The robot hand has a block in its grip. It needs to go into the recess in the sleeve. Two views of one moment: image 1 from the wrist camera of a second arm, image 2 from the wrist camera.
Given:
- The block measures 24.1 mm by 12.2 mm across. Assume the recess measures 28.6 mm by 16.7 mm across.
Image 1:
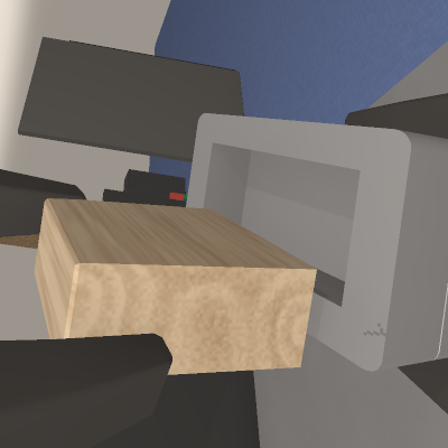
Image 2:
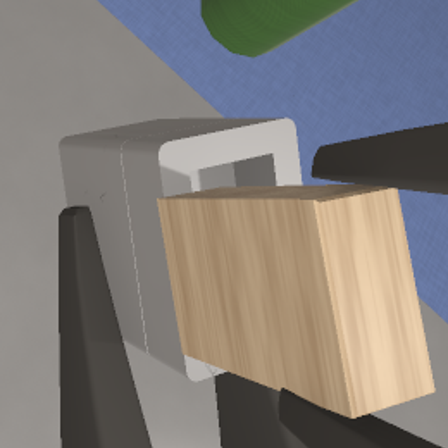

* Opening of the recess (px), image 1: (263, 207)
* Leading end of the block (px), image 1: (250, 273)
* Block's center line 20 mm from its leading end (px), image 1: (125, 270)
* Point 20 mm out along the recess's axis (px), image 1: (150, 201)
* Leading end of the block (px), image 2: (200, 268)
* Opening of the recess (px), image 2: (242, 247)
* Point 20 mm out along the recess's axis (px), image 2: (353, 276)
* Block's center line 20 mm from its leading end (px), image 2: (303, 285)
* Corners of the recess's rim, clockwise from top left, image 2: (189, 171), (272, 153), (292, 318), (211, 344)
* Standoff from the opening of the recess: 1.6 mm
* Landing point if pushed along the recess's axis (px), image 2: (194, 266)
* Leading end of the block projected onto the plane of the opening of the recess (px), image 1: (258, 273)
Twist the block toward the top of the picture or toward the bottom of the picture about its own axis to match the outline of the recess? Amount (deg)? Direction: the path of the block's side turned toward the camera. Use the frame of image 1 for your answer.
2 degrees up
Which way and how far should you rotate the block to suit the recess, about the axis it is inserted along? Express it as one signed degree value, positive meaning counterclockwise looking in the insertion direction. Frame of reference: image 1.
+2°
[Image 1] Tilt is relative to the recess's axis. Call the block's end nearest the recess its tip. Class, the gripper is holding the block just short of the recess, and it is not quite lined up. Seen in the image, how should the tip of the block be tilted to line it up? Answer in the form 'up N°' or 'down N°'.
up 2°
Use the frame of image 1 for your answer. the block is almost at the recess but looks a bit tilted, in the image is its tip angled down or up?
its tip is angled down.
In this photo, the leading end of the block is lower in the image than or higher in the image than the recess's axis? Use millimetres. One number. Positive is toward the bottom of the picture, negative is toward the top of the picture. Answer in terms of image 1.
9.6
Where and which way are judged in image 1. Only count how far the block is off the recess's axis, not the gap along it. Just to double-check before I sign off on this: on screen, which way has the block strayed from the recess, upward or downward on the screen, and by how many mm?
Downward, 9.6 mm
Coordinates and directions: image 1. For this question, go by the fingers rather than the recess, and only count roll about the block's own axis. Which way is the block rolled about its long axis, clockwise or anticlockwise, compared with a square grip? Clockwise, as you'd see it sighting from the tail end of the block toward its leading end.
Anticlockwise
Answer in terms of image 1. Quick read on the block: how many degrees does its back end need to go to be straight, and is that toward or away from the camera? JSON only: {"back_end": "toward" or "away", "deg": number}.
{"back_end": "toward", "deg": 7}
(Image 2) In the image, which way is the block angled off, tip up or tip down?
Tip down
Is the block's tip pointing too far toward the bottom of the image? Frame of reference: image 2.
Yes
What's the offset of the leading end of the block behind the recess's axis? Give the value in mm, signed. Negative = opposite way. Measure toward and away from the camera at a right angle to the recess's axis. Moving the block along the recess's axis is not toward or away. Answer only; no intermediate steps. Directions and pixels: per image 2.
-8.4
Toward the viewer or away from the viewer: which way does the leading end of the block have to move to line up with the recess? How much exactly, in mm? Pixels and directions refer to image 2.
8.4 mm away
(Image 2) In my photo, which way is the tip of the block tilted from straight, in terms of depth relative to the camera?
Away from the camera
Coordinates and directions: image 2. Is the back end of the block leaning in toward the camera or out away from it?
toward
